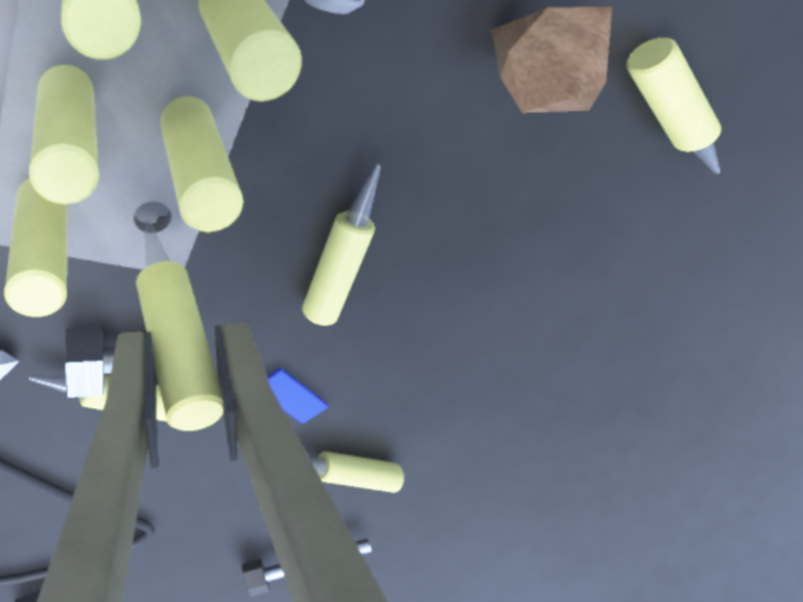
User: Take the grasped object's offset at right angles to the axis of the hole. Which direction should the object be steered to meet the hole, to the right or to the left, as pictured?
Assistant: It should be steered to the right.

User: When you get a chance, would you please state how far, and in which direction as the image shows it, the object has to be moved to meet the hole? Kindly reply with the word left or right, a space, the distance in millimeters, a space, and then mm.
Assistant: right 1.9 mm

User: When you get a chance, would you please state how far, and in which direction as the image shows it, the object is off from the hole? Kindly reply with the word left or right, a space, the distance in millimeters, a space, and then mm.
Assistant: left 1.9 mm

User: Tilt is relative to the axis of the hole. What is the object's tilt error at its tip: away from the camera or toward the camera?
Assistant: The tip is off by 9.1° toward the camera.

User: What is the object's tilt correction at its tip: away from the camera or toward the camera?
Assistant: The tip needs 9.1° away from the camera.

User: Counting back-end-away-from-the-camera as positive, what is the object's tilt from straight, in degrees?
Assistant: 9.1 degrees

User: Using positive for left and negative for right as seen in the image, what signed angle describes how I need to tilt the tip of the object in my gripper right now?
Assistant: -3.8°
